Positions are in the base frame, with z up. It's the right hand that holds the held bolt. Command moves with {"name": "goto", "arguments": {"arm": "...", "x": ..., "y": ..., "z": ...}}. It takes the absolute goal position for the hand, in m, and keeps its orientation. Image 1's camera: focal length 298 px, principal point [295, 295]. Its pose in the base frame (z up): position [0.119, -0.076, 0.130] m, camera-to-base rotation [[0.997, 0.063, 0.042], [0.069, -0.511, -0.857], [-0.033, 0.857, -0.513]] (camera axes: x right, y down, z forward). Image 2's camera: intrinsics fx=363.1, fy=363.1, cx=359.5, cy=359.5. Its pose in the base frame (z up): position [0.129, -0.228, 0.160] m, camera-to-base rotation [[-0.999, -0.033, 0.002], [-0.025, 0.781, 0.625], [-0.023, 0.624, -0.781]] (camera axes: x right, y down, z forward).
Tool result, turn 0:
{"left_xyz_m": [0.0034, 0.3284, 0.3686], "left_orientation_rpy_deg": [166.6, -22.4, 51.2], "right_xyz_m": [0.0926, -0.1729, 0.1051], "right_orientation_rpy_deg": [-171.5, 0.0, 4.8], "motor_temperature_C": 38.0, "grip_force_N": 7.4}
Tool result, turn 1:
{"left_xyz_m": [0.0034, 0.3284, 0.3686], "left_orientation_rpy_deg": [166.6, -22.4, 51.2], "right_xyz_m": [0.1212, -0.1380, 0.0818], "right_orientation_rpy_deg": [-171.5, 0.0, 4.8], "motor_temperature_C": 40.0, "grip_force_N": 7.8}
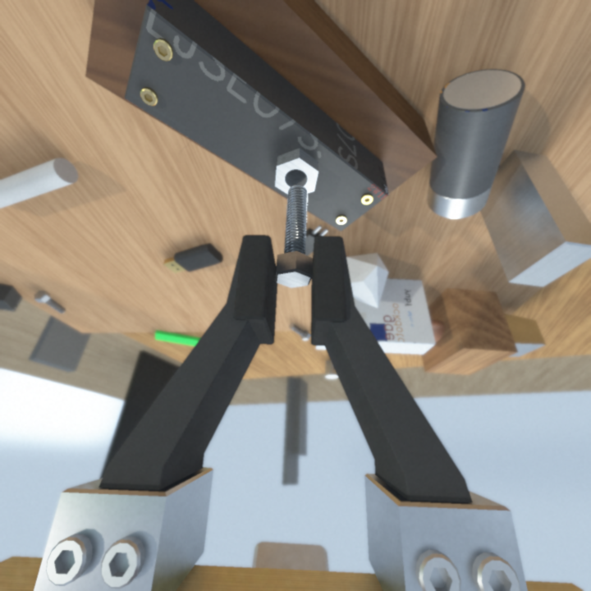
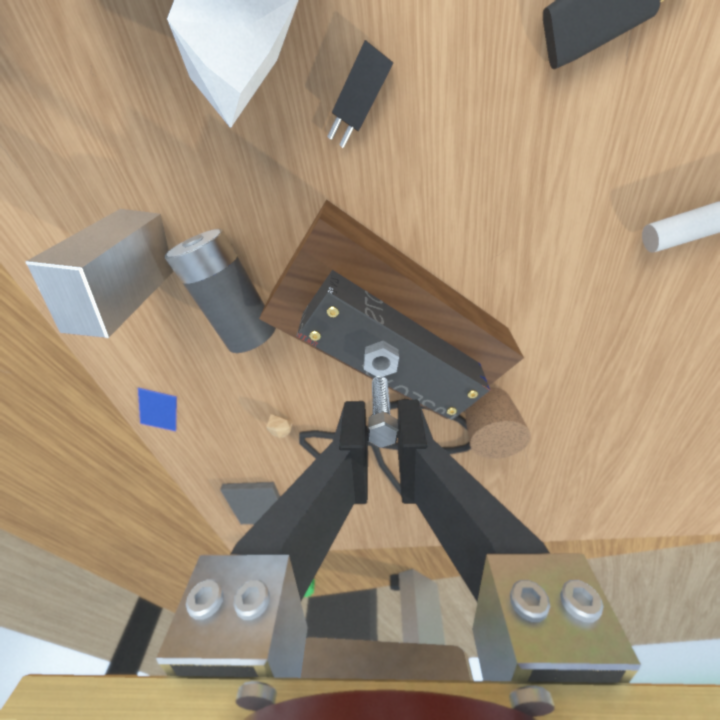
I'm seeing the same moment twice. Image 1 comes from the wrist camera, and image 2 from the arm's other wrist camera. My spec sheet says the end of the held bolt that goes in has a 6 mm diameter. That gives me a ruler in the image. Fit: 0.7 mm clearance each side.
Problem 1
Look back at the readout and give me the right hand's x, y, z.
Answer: [0.1212, -0.1380, 0.0818]
